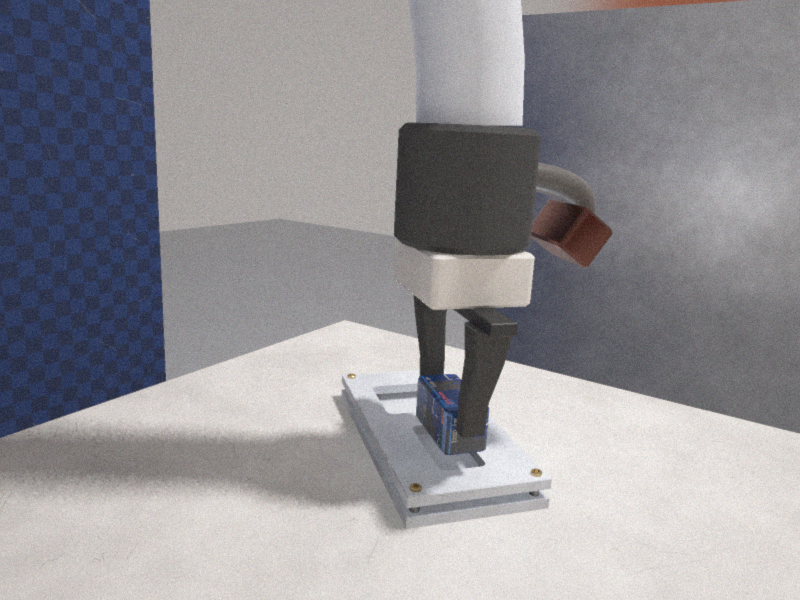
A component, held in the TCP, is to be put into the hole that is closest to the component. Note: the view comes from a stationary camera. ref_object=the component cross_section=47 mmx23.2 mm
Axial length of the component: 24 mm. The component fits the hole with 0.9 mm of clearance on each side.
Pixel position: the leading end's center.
x=448, y=432
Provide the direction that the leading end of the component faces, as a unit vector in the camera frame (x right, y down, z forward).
[-0.05, 0.97, 0.23]
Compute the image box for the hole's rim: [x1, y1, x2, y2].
[410, 422, 488, 471]
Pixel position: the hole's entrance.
x=447, y=444
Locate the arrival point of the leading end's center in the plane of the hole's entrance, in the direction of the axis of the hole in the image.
x=448, y=444
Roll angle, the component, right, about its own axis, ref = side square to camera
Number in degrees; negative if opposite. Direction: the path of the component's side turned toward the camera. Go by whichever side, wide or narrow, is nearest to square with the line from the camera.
+23.0
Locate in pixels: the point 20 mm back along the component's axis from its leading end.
x=451, y=397
